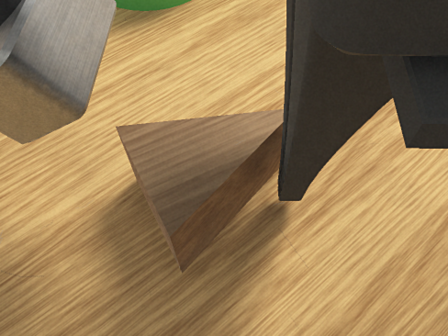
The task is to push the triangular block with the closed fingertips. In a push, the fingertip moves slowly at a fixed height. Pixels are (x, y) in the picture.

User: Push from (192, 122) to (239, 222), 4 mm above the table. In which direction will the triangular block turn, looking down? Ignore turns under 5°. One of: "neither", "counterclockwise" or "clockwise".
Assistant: clockwise
